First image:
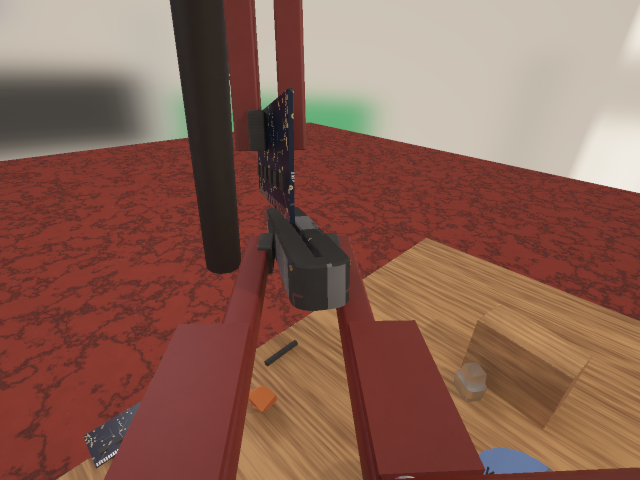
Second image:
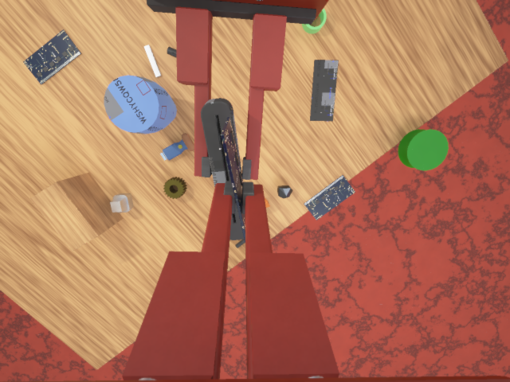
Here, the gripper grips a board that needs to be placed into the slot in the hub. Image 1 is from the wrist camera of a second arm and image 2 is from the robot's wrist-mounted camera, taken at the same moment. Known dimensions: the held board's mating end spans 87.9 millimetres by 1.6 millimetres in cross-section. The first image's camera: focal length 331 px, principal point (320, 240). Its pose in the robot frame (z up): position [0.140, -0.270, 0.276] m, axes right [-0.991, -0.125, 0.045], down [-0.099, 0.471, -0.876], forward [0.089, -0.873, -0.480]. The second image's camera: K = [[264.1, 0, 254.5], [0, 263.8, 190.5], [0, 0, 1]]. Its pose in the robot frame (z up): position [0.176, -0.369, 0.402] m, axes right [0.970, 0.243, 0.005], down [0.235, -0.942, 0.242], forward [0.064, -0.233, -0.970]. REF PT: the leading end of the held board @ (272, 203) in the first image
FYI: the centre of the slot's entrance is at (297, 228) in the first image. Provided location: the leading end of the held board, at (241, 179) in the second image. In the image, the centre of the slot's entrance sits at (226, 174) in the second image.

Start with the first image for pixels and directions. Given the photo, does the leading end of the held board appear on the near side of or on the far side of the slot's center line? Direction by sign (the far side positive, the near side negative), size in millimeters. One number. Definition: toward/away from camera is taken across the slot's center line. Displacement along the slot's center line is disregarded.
-2.3

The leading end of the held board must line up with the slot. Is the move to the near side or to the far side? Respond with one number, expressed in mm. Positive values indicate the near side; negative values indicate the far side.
-2.3

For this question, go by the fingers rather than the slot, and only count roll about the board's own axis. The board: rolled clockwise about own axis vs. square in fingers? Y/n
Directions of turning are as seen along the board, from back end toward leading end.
no

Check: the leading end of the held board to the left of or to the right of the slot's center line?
left

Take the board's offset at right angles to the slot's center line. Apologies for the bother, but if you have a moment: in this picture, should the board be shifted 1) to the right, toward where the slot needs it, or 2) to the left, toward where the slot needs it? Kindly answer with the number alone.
1

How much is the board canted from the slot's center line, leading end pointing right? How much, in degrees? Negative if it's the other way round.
-1.5

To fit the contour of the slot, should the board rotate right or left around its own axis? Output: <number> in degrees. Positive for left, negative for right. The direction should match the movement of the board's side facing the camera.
3.2
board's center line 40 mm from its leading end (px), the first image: (269, 109)
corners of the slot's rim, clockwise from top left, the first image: (283, 212), (287, 211), (319, 254), (314, 255)
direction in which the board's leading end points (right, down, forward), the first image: [-0.01, 0.96, 0.26]
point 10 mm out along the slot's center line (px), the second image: (226, 180)
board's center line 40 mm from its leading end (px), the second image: (239, 208)
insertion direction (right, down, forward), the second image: [-0.04, -0.46, 0.89]
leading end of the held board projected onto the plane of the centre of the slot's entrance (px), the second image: (241, 172)
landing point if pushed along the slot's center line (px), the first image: (273, 230)
